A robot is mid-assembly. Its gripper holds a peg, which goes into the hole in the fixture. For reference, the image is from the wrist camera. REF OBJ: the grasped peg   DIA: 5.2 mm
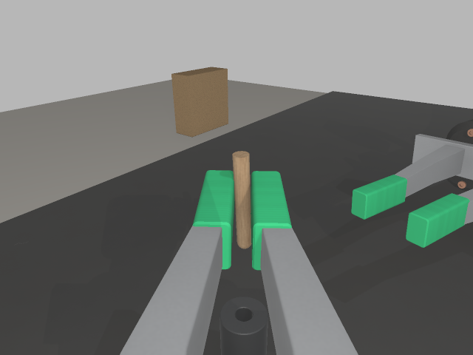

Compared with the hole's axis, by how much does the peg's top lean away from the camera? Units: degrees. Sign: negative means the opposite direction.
-2

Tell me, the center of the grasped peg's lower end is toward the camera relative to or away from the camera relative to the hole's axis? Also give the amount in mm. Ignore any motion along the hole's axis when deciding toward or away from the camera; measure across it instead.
Toward, 5.2 mm

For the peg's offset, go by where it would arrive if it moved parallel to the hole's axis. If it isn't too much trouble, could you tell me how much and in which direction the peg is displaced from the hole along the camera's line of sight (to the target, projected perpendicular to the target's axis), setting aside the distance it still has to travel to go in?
5.2 mm toward the camera

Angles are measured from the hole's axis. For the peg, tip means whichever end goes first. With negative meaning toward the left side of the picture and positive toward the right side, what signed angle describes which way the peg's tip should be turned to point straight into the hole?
-2°

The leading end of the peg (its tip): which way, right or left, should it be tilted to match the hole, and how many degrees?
Left, 2°

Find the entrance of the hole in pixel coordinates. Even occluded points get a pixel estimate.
x=243, y=314

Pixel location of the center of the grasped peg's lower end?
x=244, y=247

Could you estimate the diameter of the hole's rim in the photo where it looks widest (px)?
18 px

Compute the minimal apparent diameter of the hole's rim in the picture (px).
14 px

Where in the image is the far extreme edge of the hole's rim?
x=243, y=307

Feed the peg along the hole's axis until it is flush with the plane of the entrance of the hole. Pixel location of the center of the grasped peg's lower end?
x=244, y=324
